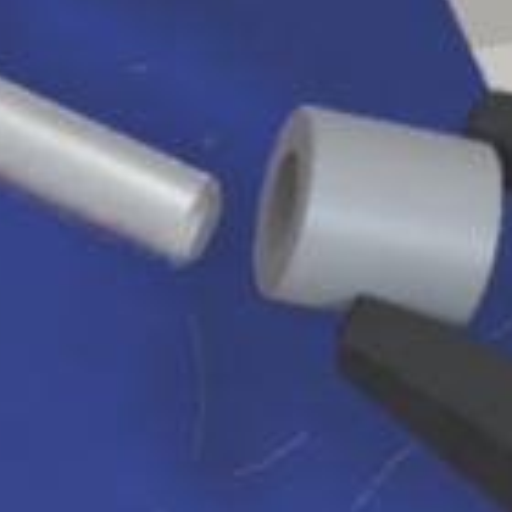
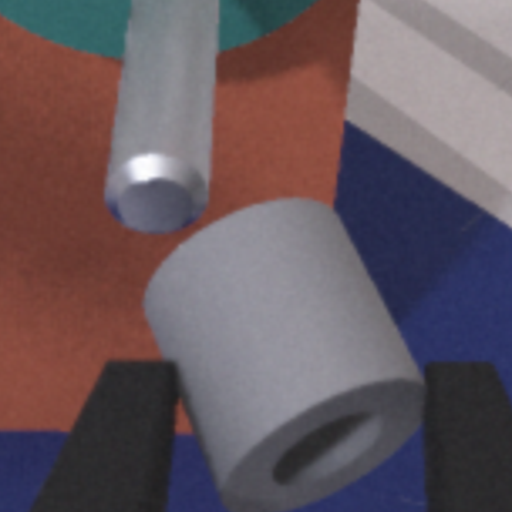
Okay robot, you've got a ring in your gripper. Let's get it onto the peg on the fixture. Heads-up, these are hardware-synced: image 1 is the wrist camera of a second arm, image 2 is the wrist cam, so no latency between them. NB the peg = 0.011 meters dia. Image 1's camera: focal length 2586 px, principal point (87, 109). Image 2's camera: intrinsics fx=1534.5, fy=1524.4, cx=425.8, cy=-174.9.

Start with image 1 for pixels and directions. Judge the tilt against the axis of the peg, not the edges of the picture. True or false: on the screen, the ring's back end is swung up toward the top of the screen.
True
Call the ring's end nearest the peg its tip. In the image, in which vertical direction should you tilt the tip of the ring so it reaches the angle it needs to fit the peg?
Up
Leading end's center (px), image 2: (243, 264)
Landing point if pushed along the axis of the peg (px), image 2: (243, 230)
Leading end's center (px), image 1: (282, 201)
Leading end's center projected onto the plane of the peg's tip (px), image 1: (242, 182)
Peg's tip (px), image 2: (155, 205)
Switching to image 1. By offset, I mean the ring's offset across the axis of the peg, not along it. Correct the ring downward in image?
Yes
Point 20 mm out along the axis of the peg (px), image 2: (141, 352)
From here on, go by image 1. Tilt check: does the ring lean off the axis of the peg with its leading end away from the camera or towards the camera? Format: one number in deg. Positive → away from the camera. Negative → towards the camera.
-24
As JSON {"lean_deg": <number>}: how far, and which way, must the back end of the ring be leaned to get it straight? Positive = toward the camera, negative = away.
{"lean_deg": 24}
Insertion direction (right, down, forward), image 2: [-0.09, -0.48, 0.87]
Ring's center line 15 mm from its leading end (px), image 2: (300, 388)
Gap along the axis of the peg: 5.1 mm
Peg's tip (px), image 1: (205, 229)
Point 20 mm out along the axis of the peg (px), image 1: (370, 307)
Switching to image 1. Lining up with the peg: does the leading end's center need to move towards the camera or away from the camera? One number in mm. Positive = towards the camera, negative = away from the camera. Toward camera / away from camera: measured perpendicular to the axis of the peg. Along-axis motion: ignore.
7.6
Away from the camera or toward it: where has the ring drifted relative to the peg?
Away from it
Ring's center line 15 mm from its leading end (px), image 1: (409, 226)
